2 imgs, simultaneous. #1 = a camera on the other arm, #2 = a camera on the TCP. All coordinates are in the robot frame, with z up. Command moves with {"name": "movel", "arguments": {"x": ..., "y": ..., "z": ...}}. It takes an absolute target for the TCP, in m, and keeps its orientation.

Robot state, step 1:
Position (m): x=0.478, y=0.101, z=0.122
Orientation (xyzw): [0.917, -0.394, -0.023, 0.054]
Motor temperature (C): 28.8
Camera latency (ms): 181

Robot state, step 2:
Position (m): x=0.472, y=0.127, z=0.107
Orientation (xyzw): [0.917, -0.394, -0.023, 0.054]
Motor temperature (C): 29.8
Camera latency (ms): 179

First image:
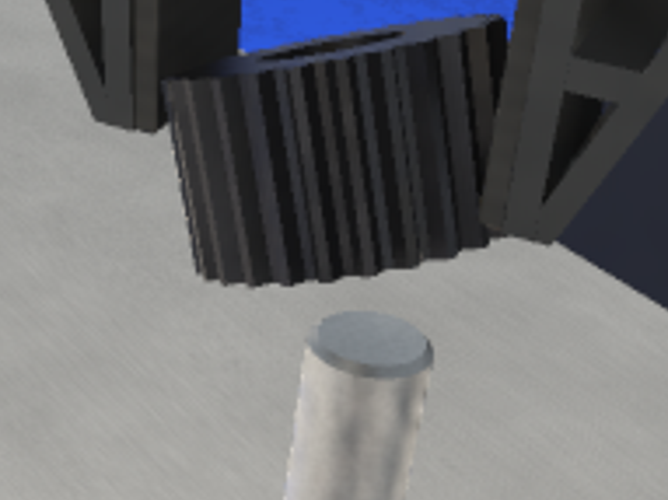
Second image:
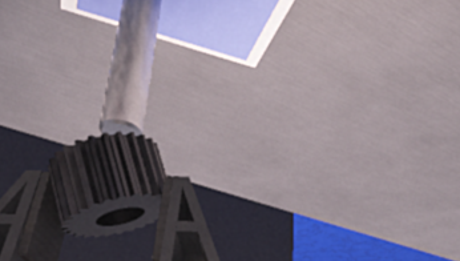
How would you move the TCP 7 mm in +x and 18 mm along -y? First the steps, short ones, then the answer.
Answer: Now at x=0.472, y=0.127, z=0.107
Move by x=0.007, y=-0.018, z=0.000
x: 0.472 + 0.007 = 0.479
y: 0.127 - 0.018 = 0.109
z: 0.107 + 0.000 = 0.107
=> {"name": "movel", "arguments": {"x": 0.479, "y": 0.109, "z": 0.107}}

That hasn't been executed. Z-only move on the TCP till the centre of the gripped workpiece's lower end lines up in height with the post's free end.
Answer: {"name": "movel", "arguments": {"x": 0.472, "y": 0.127, "z": 0.094}}

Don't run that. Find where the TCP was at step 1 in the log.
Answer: x=0.478, y=0.101, z=0.122
